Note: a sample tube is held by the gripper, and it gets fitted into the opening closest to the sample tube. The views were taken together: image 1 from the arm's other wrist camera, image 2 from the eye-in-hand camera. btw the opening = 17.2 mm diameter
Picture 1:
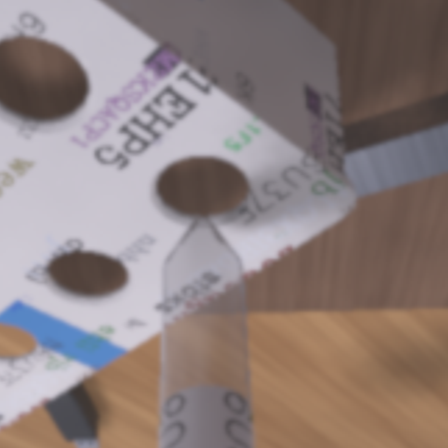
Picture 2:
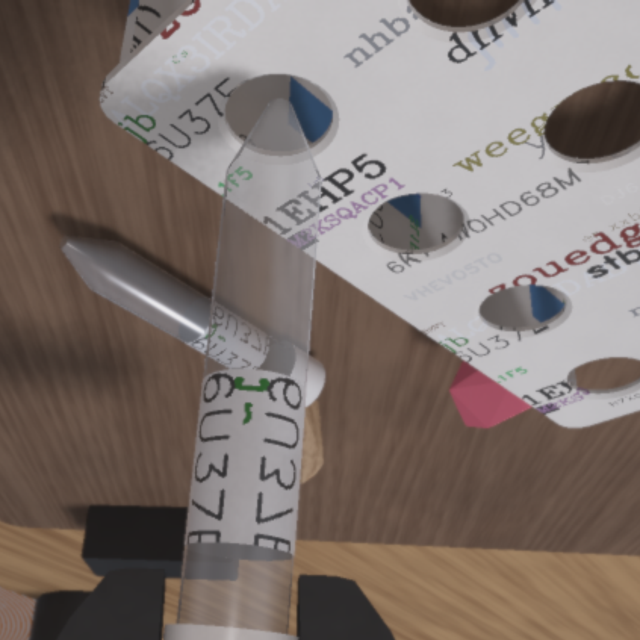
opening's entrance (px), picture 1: (202, 193)
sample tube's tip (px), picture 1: (202, 224)
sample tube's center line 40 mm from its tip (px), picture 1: (205, 389)
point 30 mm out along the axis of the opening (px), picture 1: (200, 333)
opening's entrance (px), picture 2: (278, 121)
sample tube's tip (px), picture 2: (280, 105)
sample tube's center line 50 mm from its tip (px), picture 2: (251, 421)
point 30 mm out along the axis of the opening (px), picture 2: (269, 275)
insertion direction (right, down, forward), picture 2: [0.07, -0.88, 0.47]
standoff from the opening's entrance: 2.4 mm
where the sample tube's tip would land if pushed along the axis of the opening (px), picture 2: (280, 94)
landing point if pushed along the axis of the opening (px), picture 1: (202, 214)

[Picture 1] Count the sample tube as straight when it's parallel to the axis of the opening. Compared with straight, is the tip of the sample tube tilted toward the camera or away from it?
The tip is tilted 11° away from the camera.

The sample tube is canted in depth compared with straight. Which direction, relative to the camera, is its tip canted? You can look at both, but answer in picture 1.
Away from the camera

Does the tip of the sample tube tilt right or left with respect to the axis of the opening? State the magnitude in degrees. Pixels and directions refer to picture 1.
left, 1 degree

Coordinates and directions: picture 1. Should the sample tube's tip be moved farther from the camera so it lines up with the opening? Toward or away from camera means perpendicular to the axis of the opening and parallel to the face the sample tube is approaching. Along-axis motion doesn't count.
no

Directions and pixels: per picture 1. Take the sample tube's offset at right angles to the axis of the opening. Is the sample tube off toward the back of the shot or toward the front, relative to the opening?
Toward the back
